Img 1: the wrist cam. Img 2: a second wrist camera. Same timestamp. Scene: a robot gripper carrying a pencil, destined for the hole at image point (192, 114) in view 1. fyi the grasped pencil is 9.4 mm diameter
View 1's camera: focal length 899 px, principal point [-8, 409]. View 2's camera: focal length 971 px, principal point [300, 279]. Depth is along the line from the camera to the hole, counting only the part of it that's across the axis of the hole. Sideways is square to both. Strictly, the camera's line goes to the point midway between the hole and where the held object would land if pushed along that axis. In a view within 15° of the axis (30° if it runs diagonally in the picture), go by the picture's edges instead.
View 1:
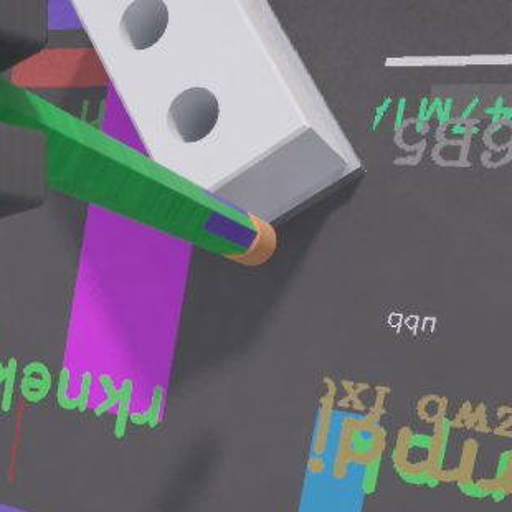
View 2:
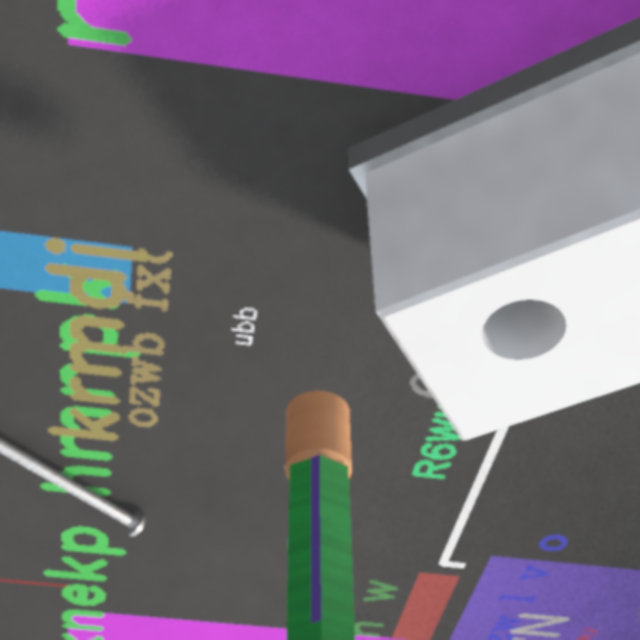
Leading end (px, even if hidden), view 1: [254, 243]
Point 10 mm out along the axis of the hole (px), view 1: [174, 102]
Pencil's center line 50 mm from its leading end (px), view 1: [157, 197]
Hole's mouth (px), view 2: [523, 330]
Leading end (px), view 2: [317, 407]
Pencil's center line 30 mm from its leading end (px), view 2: [319, 586]
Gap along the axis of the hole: 1.3 mm
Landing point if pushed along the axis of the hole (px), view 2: [317, 400]
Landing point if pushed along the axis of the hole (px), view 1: [256, 244]
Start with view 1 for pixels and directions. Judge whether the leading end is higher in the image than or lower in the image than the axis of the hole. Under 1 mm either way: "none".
Lower
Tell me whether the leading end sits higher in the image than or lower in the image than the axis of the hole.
Lower
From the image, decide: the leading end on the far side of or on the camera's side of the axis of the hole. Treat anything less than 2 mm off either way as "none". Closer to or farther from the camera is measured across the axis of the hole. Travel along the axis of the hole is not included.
Camera's side
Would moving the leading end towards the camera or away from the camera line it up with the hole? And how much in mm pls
Away, 28.4 mm
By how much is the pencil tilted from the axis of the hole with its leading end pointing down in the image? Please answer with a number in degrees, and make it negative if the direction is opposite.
0
